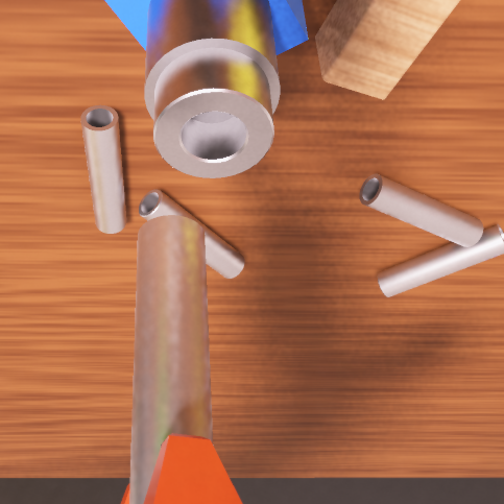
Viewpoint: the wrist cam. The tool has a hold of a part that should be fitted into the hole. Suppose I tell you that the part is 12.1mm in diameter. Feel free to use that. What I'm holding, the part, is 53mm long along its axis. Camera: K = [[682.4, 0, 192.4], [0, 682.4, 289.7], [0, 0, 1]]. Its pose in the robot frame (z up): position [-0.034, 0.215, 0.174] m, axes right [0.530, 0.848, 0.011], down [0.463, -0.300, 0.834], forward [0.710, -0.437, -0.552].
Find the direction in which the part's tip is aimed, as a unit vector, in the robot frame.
[0.00, -0.01, -1.00]

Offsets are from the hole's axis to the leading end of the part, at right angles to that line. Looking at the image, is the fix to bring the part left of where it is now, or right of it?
The fix is to bring it right.

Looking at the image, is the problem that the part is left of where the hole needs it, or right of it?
It's left of it.

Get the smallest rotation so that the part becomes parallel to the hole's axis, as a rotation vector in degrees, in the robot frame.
[1, 0, 0]

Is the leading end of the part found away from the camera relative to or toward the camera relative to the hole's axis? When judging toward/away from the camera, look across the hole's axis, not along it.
away

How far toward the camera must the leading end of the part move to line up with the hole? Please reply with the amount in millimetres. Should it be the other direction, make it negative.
4.7

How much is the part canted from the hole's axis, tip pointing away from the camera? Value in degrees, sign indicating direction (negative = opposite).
0

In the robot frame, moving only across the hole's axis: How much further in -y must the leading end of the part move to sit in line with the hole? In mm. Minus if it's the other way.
-9.4

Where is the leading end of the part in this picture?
(171, 236)

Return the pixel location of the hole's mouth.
(213, 138)

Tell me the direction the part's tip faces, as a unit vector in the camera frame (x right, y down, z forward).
[-0.02, -0.83, 0.56]

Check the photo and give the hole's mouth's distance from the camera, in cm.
13.3 cm

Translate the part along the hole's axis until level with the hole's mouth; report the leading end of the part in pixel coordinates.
(171, 156)
